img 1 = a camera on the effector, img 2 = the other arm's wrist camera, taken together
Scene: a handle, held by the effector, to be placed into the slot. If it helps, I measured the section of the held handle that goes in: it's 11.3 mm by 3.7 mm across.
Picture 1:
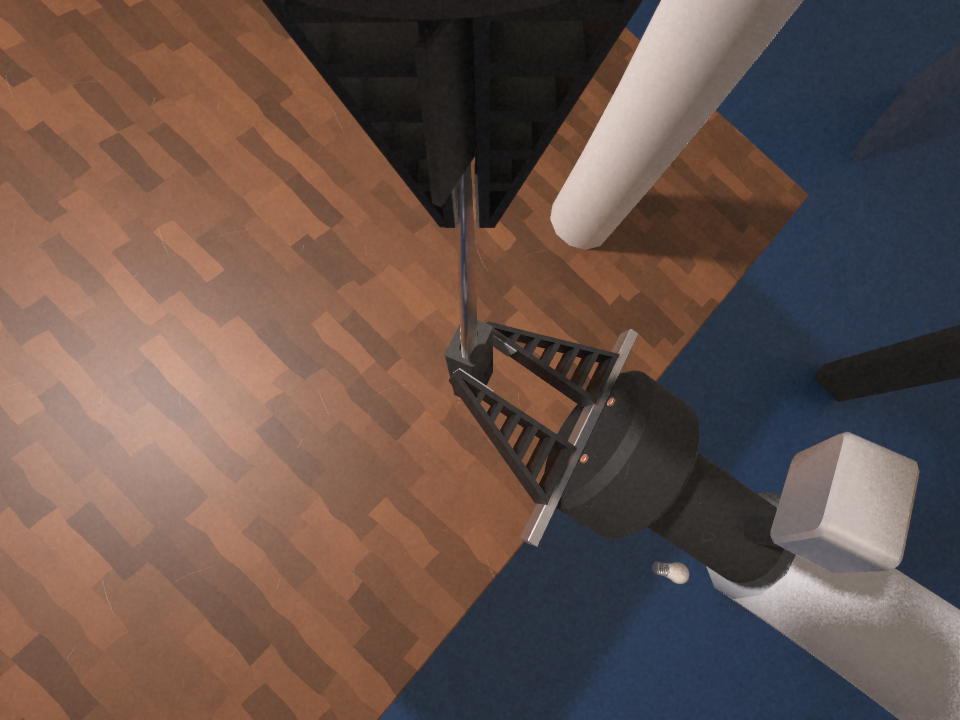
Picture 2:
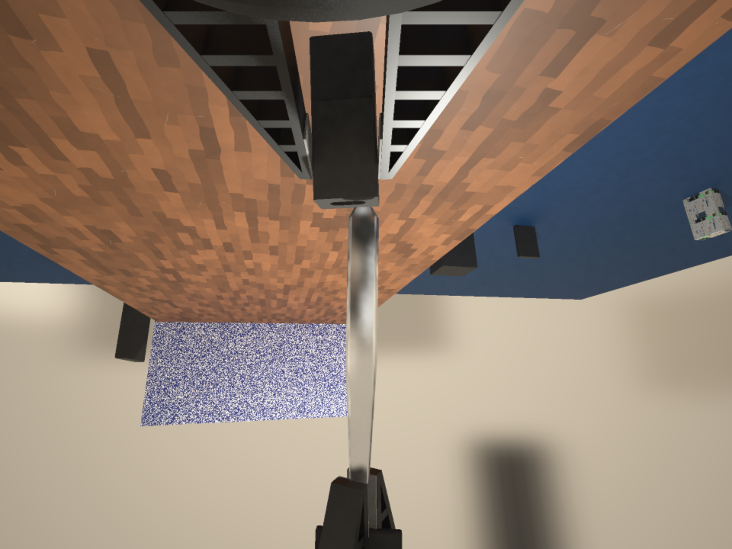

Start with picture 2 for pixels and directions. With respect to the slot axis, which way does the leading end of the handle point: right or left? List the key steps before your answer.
Leading end at [363, 207]
50 mm back along its center line: [361, 345]
If it were straight, that would be at [368, 345]
The difference has a component of 6.5 px left
At about 2.78 px/mm, that's 6.5 / 2.78 = 2.3 mm
Its back end leans asin(2.3 / 50) = 3° that way, so its leading end points right
Final answer: right
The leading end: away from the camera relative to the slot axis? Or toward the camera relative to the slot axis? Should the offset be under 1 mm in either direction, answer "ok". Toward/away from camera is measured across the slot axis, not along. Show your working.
Picture 2: leading end at [363, 207], slot at [347, 203]
Picture 1: leading end at [469, 351], slot at [468, 340]
Let g be the gap along the axis, d the offset away from picture 2's camera, and s the offset to the right in picture 2
s ≈ 5.8 mm
In picture 2 it looks 1.7 mm out along the axis: 0.97 g + 0.24 d = 1.7
In picture 1 it looks -0.3 mm across the axis (right is positive): -0.8 d - 0.6 s = -0.3
Solving: g = 2.7 mm, d = -4.0 mm
Final answer: toward
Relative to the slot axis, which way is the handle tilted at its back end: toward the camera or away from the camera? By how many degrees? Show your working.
If it were straight, the handle would be seen about 77° from end-on
It's seen about 76° from end-on
Its back end leans 77 - 76 = 1° toward the camera, so its leading end points away from the camera
Final answer: toward, 1°
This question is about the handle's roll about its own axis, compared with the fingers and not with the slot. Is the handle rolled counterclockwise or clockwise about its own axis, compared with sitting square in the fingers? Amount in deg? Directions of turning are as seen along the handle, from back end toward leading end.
clockwise, 25°
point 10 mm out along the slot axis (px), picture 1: [467, 331]
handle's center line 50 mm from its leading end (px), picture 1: [468, 295]
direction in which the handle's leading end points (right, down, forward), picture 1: [-0.01, 0.41, 0.91]
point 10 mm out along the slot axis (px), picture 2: [348, 229]
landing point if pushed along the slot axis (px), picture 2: [363, 200]
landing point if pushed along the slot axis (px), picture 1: [469, 354]
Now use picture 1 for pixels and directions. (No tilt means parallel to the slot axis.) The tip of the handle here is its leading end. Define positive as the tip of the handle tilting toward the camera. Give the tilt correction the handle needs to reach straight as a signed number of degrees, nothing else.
-2
